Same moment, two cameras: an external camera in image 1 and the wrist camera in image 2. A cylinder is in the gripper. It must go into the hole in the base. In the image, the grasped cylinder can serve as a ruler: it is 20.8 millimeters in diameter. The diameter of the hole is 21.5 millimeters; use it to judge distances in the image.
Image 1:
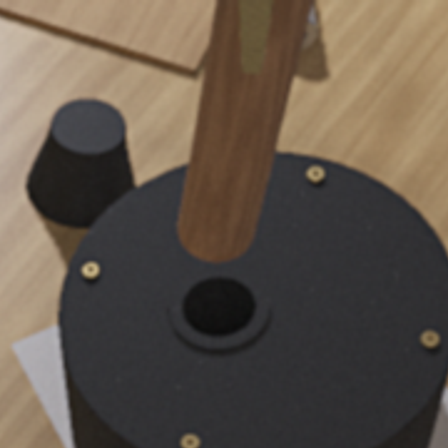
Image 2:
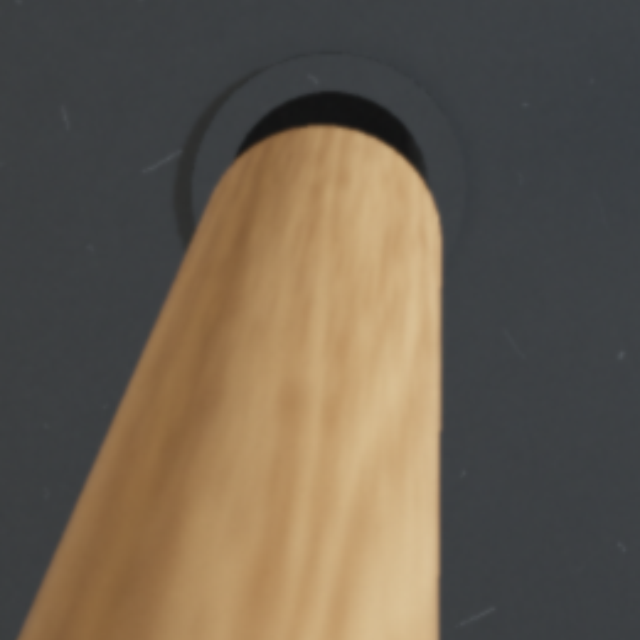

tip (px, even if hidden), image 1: (215, 232)
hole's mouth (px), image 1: (218, 306)
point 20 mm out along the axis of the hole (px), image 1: (220, 265)
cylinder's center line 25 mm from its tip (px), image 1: (226, 180)
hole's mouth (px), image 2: (328, 193)
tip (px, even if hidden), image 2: (322, 238)
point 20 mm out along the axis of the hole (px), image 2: (334, 223)
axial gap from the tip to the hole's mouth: 37.0 mm
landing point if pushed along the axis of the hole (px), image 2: (313, 180)
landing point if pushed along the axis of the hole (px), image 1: (213, 310)
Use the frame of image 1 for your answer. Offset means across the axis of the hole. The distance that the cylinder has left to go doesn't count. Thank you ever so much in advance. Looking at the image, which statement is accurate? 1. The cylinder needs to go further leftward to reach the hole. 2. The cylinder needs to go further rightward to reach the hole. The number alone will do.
2
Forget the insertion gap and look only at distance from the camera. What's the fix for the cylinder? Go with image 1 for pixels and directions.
Move it away from the camera.
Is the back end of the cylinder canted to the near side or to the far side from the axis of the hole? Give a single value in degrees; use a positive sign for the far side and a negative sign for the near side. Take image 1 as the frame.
-5
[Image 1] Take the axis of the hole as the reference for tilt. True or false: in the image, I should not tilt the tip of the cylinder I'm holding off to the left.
True
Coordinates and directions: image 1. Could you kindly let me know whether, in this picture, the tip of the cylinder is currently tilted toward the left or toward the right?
The tip is tilted toward the left.
